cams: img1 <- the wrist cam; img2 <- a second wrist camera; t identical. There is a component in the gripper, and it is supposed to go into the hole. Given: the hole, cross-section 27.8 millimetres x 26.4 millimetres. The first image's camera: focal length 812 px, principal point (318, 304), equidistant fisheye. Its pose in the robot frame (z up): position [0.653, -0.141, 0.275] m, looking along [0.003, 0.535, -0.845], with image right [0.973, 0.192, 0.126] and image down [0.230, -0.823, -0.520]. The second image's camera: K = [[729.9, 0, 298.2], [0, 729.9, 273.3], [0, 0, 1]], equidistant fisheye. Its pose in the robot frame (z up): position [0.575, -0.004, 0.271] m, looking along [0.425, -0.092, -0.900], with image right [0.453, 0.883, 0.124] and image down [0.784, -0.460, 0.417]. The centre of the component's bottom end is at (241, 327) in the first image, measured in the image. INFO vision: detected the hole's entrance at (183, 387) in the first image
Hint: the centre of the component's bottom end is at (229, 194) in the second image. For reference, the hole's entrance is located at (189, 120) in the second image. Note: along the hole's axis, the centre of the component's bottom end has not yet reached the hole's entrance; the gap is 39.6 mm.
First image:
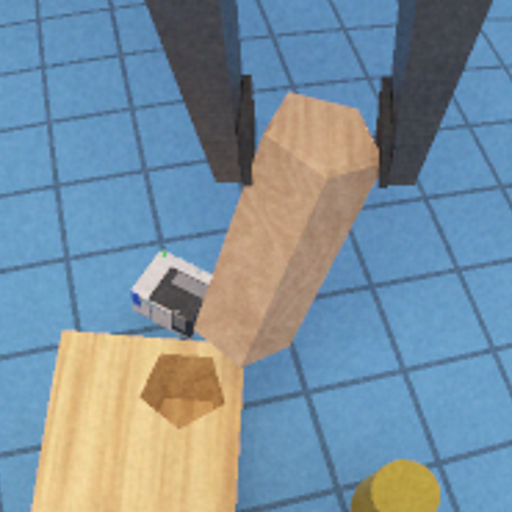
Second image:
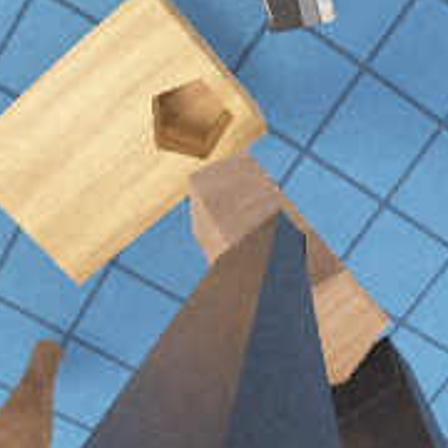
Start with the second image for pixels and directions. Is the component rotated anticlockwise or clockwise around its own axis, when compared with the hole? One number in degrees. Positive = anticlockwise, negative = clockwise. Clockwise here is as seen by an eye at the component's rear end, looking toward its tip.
1
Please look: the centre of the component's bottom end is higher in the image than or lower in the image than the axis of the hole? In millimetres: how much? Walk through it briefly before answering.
Tip at (229, 194), hole at (189, 120)
Gap along the axis ≈ 39.6 mm
Pushed straight in, it lands at (225, 156)
Its miss has a component of 38.0 px toward the bottom of the picture
Scale that way ≈ 2.96 px/mm
Offset = 38.0 / 2.96 = 12.8 mm
Answer: lower, 12.8 mm
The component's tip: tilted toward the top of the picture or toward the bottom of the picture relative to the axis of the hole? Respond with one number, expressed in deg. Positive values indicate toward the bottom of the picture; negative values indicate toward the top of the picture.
-5
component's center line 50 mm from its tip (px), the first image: (294, 205)
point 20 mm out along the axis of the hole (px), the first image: (181, 359)
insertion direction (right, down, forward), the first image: [-0.13, 0.52, 0.84]
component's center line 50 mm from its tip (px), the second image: (287, 280)
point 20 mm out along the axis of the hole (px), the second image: (188, 134)
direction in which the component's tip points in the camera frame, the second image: [-0.33, -0.47, 0.82]
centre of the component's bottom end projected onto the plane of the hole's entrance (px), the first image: (236, 388)
